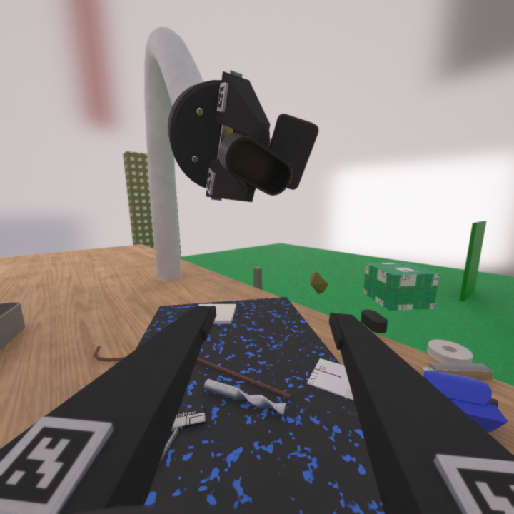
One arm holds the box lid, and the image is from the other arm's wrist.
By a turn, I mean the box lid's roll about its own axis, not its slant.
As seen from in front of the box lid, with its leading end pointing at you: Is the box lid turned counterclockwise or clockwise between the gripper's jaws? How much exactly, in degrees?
18° clockwise

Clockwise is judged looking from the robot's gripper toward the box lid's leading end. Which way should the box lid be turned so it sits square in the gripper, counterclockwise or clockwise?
Clockwise

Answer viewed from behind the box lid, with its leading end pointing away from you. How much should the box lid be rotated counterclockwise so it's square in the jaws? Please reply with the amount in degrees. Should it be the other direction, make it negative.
-18

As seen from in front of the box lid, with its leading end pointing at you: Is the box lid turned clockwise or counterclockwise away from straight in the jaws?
Clockwise
